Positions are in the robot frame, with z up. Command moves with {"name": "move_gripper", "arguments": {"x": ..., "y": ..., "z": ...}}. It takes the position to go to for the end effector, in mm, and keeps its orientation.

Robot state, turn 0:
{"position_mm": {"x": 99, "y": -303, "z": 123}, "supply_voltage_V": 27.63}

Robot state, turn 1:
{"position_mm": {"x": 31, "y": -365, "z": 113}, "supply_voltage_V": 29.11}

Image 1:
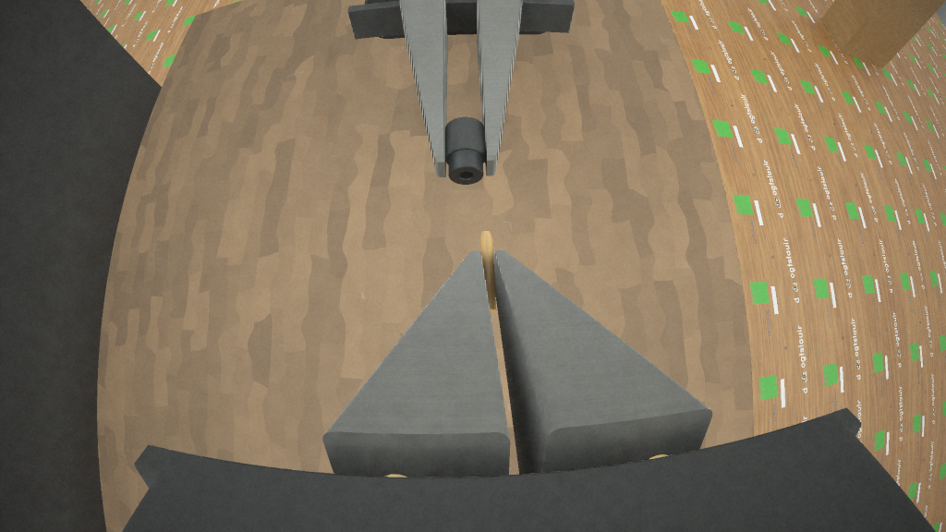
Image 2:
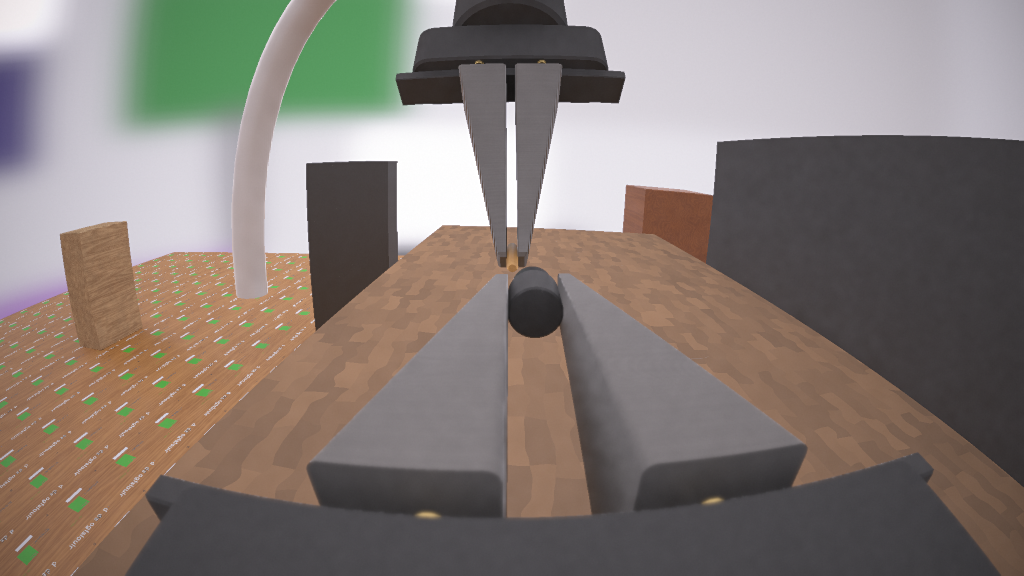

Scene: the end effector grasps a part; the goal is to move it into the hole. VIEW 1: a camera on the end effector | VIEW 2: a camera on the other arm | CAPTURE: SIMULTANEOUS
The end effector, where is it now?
{"x": 31, "y": -365, "z": 113}

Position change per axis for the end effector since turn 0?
{"x": -68, "y": -62, "z": -10}
